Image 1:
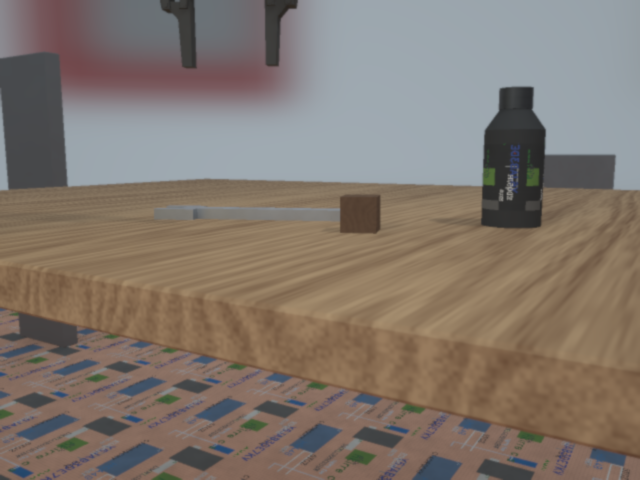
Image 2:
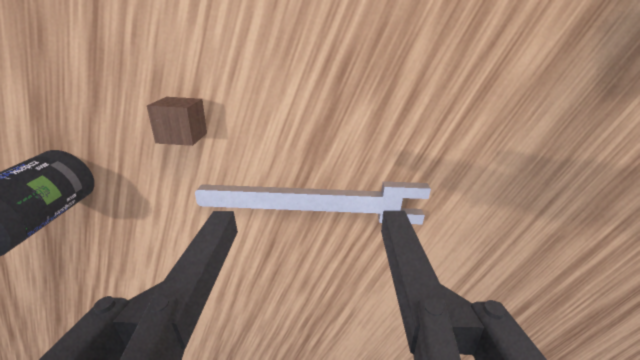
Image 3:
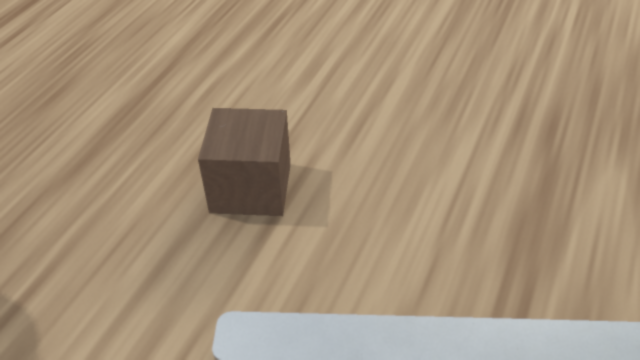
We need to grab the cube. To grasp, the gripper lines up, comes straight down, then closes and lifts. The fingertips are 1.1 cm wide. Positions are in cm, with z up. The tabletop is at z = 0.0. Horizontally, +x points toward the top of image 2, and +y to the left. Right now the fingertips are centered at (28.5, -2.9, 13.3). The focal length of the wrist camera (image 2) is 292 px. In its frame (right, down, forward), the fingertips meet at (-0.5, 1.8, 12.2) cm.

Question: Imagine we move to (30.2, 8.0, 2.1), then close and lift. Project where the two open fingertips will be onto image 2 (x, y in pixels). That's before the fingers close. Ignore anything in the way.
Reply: (131, 110) and (212, 108)

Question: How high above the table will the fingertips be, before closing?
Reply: 2.1 cm

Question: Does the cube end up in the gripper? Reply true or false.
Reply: true

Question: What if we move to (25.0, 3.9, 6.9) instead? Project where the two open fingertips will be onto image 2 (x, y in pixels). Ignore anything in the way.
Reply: (171, 204) and (260, 204)

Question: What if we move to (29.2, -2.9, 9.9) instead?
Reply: (253, 170) and (372, 170)

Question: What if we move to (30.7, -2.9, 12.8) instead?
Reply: (232, 169) and (385, 167)

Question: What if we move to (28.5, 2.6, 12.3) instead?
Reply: (124, 205) and (256, 205)

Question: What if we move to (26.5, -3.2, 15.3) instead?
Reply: (237, 292) and (394, 294)

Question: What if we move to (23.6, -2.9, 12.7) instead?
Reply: (252, 291) and (370, 292)

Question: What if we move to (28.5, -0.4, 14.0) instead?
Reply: (169, 231) and (321, 232)

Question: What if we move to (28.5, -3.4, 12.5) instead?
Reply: (252, 211) and (391, 211)
